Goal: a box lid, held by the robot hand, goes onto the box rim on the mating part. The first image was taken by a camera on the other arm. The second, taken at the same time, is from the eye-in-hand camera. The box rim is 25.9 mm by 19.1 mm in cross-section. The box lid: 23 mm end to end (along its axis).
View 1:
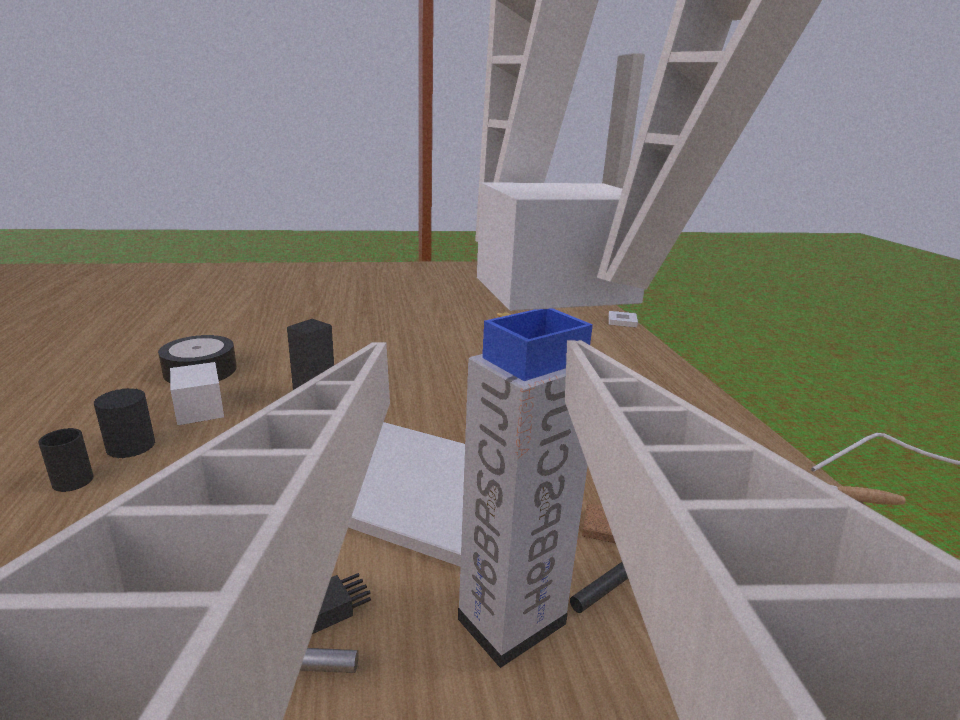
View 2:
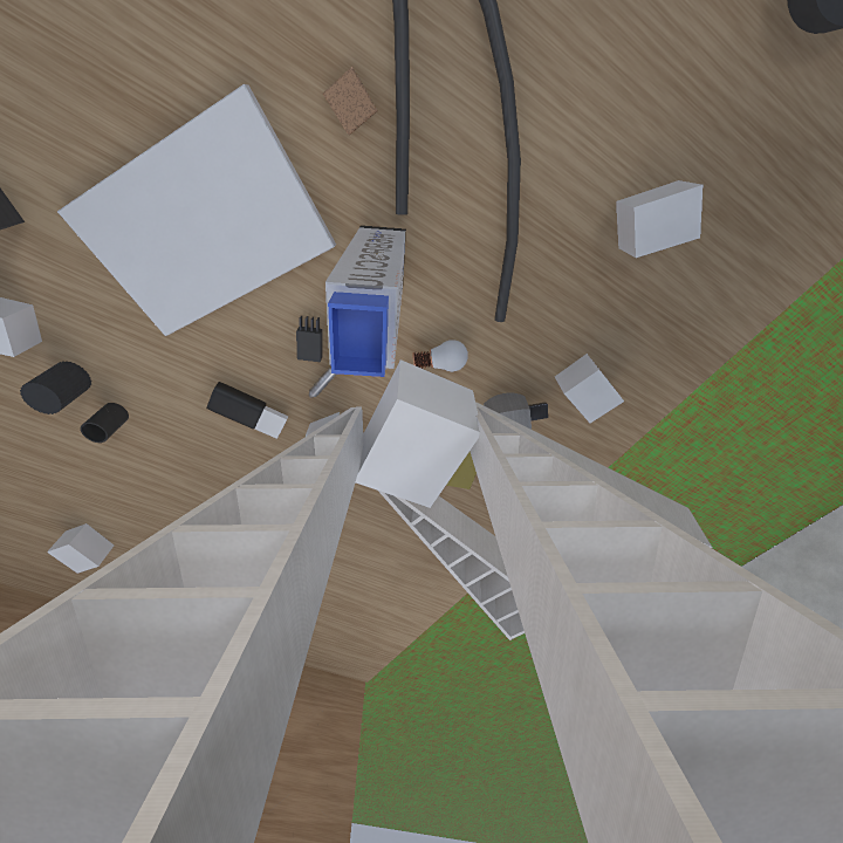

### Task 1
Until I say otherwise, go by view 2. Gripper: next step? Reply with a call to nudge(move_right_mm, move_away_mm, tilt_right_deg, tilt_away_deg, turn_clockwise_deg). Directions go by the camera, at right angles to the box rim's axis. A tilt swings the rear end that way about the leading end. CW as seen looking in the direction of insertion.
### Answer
nudge(-22.5, -14.3, 0, 0, -21)

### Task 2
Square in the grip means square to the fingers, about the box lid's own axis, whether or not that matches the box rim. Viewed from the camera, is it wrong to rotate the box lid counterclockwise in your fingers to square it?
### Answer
No
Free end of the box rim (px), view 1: (538, 322)
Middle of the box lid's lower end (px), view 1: (555, 290)
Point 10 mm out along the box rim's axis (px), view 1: (541, 290)
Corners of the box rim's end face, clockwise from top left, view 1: (484, 320), (548, 306), (592, 324), (527, 341)
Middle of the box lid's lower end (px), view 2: (415, 413)
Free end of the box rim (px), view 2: (357, 342)
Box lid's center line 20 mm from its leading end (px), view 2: (415, 451)
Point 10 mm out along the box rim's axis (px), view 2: (354, 354)
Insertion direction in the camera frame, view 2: [0.00, -0.56, 0.83]
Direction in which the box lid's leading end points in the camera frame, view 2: [0.00, -0.56, 0.83]
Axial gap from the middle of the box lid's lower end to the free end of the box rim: 18.0 mm
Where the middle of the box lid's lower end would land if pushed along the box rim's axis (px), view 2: (415, 386)
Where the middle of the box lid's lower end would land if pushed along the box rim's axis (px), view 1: (548, 359)
